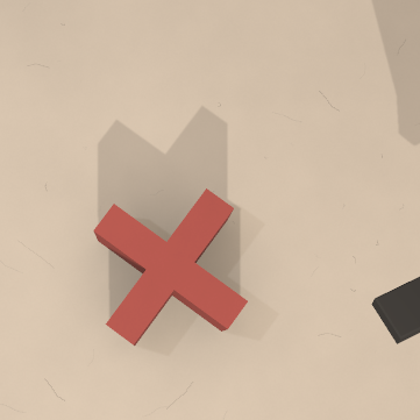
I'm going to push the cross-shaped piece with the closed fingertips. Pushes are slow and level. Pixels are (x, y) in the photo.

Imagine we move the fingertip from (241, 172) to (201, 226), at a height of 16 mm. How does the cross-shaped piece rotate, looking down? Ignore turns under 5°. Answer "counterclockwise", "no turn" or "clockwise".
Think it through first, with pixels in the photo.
In the photo, it goes mostly down.
The center of mass is at (169, 269).
The push's line passes through the center of mass.
Pushing down, through the center of mass, slides it with almost no turn.
Answer: no turn
